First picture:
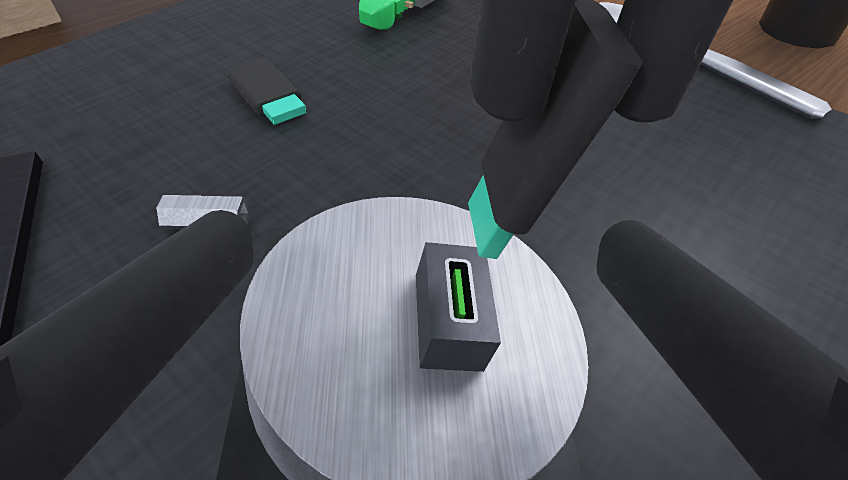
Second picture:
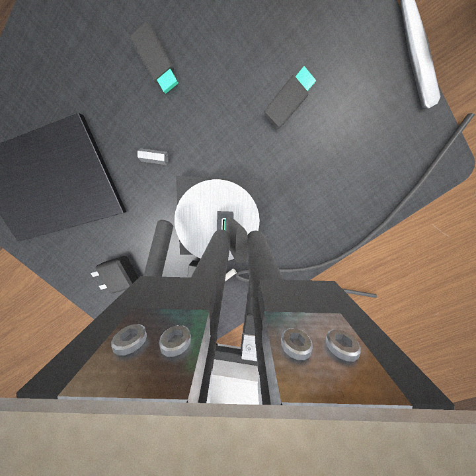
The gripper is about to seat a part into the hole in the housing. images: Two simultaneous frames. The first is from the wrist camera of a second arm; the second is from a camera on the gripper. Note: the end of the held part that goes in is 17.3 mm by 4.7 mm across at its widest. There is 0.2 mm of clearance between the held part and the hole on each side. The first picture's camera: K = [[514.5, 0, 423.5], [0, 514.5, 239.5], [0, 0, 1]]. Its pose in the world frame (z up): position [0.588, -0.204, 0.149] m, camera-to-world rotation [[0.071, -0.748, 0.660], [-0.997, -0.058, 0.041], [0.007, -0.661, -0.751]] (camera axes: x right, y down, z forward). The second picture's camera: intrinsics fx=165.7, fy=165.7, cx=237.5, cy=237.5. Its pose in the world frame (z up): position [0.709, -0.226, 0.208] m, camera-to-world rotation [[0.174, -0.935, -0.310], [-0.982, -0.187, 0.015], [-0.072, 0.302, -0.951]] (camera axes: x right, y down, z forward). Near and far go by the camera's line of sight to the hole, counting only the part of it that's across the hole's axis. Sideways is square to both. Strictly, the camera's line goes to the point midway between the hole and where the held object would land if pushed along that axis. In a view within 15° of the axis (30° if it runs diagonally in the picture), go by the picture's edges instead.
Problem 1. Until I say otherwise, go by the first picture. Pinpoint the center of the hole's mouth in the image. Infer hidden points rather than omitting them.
(460, 289)
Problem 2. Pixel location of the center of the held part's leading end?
(481, 229)
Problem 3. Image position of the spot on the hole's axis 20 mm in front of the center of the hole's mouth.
(483, 236)
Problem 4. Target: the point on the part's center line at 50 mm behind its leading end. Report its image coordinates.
(602, 29)
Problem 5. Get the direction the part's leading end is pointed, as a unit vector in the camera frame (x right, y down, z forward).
[-0.32, 0.64, 0.70]
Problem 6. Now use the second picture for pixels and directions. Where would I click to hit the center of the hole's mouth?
(225, 227)
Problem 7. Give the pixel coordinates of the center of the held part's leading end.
(227, 227)
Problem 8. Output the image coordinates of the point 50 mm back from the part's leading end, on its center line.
(241, 246)
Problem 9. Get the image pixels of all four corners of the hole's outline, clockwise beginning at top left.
(222, 219), (227, 219), (227, 235), (222, 235)
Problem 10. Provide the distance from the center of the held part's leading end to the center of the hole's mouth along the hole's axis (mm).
17.2 mm
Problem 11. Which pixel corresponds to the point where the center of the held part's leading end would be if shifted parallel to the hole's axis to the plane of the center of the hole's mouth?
(226, 223)
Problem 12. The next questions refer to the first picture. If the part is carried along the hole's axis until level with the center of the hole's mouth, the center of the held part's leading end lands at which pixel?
(463, 274)
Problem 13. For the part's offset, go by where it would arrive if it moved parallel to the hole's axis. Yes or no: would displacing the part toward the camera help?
Yes
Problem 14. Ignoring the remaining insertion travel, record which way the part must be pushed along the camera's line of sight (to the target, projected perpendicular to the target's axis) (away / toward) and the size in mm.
Toward, 4.7 mm
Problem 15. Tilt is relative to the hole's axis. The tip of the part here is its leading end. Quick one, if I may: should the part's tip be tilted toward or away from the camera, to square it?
Away
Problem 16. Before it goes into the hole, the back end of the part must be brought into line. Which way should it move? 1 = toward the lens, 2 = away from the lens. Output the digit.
1
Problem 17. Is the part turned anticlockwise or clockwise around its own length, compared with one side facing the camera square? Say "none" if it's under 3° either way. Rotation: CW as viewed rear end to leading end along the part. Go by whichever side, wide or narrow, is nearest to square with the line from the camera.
anticlockwise
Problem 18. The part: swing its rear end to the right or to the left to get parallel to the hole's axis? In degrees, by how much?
left, 6.7°
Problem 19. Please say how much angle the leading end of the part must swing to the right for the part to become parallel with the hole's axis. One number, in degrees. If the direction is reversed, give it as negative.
6.7
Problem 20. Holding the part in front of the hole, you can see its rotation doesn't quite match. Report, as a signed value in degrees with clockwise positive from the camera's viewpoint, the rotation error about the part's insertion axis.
-2.2 degrees
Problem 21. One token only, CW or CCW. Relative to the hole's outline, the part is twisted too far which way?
CCW
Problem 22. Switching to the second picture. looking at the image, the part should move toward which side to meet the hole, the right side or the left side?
the left side
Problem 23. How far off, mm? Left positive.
-1.4 mm
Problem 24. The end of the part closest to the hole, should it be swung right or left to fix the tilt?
It should be swung right.
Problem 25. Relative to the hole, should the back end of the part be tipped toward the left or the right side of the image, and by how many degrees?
Toward the left side, 7.5 degrees
